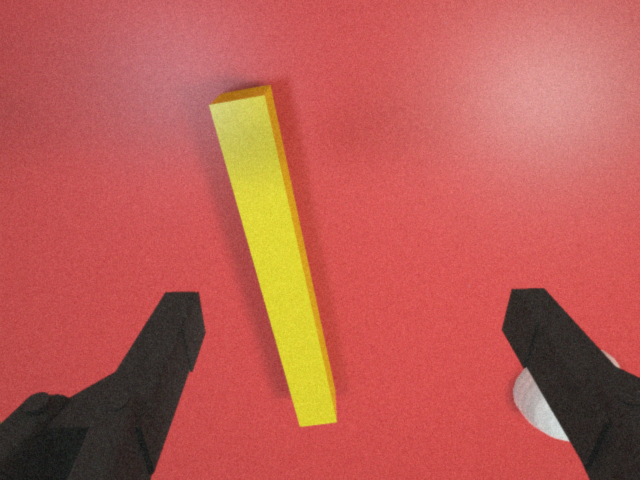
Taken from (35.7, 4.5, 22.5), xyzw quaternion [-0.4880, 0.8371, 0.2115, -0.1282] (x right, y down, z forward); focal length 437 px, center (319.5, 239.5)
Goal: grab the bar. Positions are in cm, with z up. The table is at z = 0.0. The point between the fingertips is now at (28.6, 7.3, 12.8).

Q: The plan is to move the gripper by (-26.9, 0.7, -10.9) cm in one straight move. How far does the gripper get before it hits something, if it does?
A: All the way

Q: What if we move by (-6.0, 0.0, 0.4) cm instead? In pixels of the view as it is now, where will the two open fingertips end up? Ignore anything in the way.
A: (309, 446) and (567, 443)

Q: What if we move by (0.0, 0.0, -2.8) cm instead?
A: (222, 260) and (475, 257)
